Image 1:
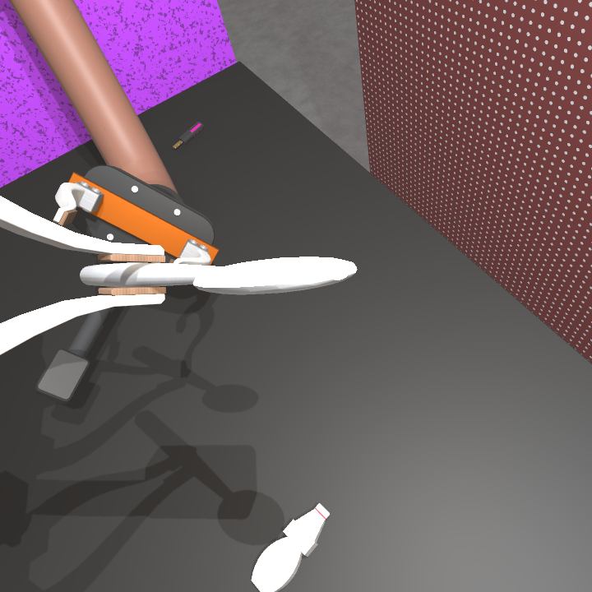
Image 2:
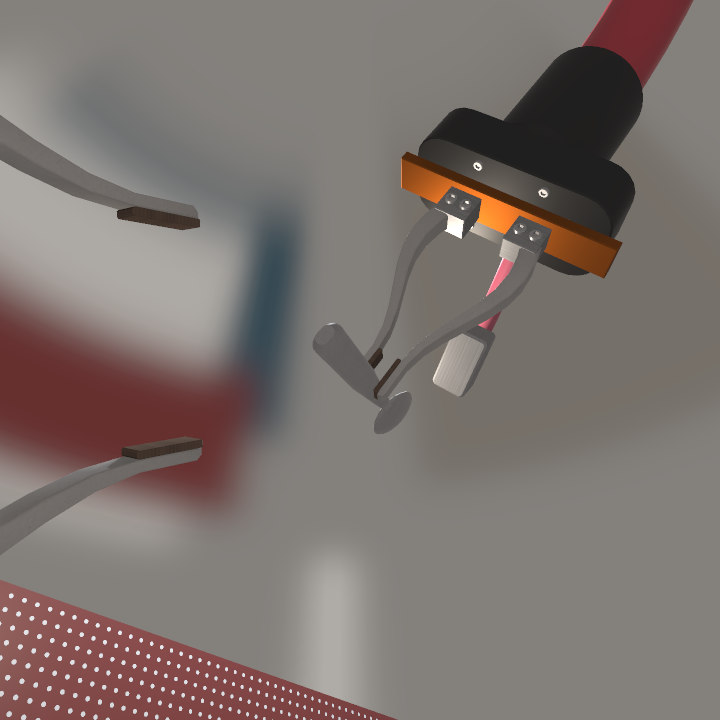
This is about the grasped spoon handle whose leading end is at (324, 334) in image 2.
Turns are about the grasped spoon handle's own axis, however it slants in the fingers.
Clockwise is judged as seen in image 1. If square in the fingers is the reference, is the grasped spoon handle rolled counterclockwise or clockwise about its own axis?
counterclockwise

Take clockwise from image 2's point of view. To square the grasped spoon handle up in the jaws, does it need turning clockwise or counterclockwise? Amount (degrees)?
counterclockwise, 10°

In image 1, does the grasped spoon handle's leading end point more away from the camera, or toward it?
away
